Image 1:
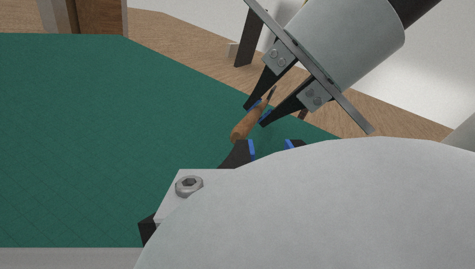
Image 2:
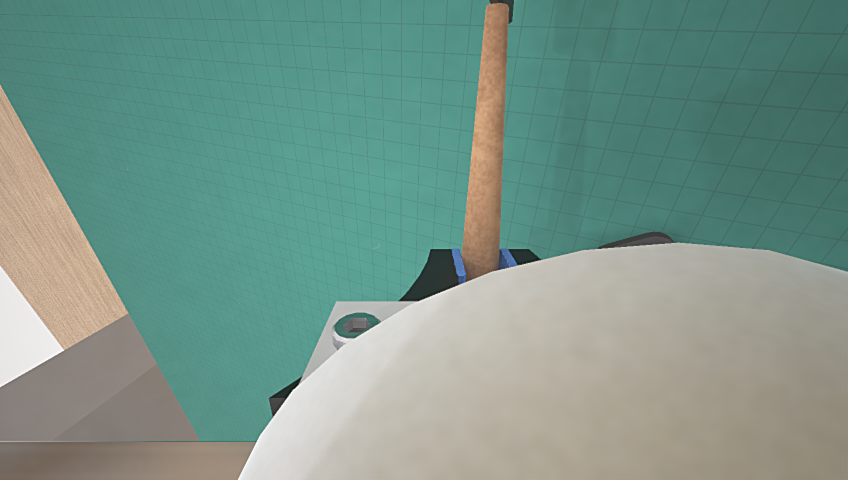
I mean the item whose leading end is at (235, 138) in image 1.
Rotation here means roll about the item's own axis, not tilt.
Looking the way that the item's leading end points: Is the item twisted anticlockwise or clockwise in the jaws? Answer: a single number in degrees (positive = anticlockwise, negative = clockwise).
-20
